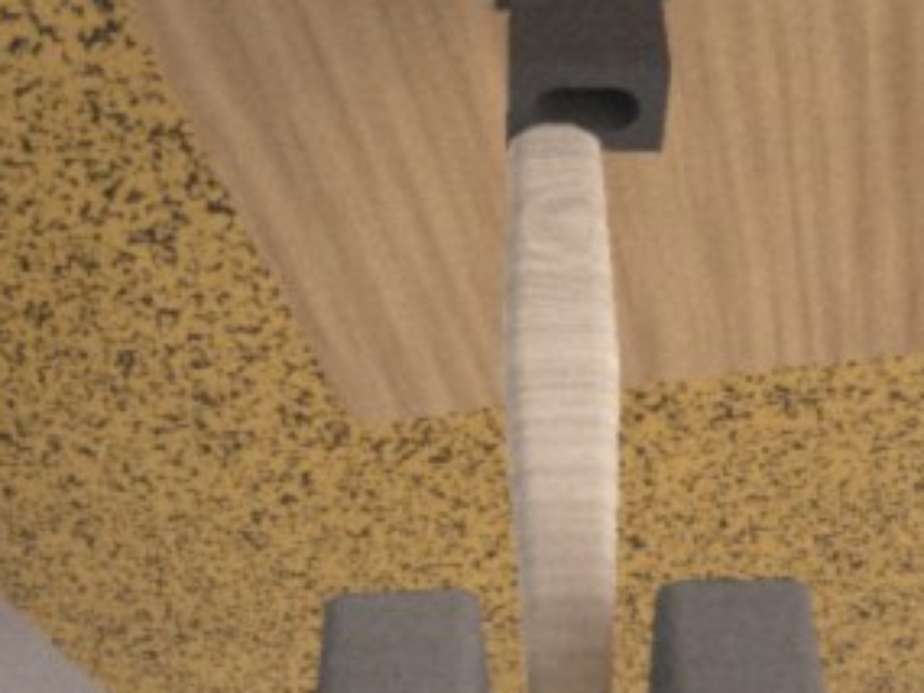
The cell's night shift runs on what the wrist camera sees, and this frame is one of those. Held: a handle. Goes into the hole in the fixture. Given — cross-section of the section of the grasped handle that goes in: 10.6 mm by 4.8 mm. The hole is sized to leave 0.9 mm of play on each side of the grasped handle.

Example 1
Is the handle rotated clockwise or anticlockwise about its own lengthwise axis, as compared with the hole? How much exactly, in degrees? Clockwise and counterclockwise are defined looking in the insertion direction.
anticlockwise, 2.6°
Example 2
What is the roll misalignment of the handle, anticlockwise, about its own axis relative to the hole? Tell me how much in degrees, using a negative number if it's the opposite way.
2.6
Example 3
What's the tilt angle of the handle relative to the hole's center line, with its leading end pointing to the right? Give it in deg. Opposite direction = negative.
-0.3
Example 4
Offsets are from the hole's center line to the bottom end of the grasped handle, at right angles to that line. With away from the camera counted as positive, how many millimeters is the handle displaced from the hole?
3.5 mm
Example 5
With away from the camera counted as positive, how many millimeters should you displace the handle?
-3.5 mm
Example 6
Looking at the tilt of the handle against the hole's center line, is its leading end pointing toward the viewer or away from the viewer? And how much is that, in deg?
away, 10.1°
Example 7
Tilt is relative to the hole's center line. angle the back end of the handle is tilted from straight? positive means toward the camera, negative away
+10.1°
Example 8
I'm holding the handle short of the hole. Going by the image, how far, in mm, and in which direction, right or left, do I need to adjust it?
4.0 mm, right
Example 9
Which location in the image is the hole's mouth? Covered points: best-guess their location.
x=587, y=109
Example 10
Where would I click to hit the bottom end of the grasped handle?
x=553, y=135
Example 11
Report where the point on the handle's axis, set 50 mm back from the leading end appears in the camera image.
x=561, y=390
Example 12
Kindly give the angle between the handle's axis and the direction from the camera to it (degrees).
27.0°
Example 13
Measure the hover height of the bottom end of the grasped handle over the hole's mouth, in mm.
0.4 mm
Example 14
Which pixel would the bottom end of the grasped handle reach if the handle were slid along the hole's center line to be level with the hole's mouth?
x=553, y=133
